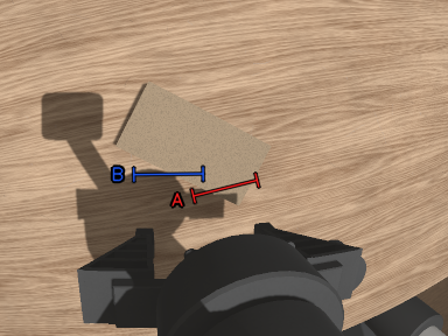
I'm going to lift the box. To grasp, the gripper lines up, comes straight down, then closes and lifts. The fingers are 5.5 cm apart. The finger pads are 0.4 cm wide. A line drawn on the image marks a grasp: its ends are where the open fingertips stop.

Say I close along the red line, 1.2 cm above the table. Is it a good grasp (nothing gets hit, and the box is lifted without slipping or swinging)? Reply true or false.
false
